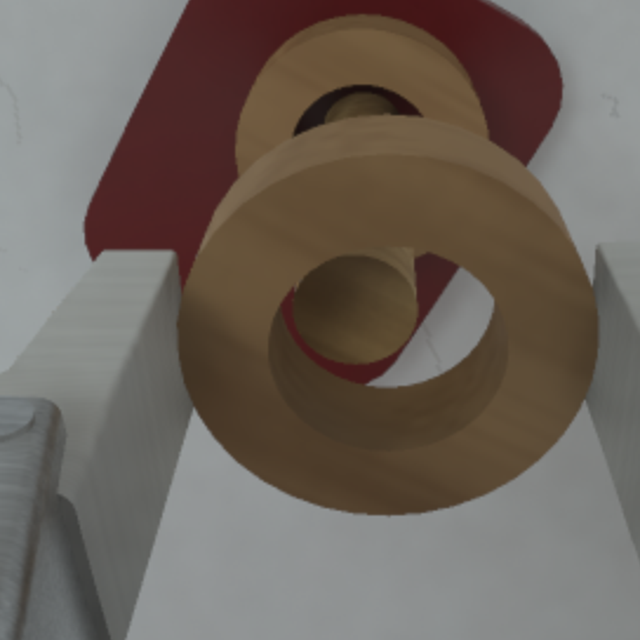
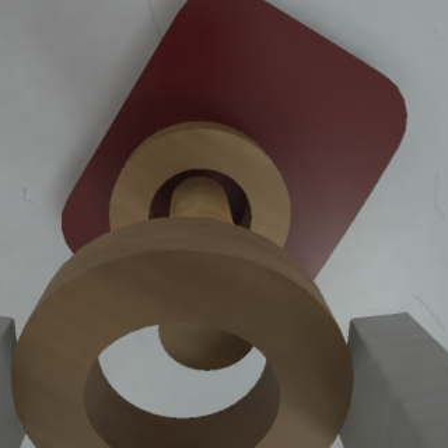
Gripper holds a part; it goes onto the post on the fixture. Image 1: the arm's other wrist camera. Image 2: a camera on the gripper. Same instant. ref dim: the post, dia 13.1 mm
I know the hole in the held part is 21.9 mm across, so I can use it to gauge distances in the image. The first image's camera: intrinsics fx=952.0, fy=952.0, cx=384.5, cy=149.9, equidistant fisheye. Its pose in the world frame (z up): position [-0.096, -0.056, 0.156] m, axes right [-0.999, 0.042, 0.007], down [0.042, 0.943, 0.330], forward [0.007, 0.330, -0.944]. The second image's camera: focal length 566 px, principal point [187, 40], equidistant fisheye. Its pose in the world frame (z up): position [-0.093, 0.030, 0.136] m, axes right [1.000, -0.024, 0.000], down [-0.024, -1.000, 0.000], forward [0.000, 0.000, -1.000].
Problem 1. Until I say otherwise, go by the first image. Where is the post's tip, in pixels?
[355, 311]
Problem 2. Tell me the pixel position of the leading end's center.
[387, 297]
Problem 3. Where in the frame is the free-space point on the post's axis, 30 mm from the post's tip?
[347, 497]
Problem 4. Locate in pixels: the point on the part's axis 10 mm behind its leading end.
[388, 348]
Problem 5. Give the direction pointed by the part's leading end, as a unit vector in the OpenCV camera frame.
[-0.01, -0.33, 0.94]
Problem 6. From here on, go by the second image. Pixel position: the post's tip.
[208, 330]
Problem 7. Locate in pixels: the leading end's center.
[182, 353]
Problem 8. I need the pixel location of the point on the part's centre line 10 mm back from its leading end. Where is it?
[181, 397]
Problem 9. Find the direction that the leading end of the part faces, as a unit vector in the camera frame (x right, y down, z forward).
[0.00, 0.00, 1.00]
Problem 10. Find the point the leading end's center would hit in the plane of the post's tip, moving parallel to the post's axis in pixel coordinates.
[182, 347]
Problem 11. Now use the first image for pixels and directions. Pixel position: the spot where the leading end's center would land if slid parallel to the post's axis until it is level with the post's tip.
[387, 288]
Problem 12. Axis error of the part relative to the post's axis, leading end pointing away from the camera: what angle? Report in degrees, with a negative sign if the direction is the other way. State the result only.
0
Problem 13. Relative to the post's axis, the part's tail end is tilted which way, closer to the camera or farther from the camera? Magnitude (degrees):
0°
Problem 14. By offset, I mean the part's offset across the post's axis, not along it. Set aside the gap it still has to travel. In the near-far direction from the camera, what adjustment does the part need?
Move it farther from the camera.
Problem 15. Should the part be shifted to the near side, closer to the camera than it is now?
No
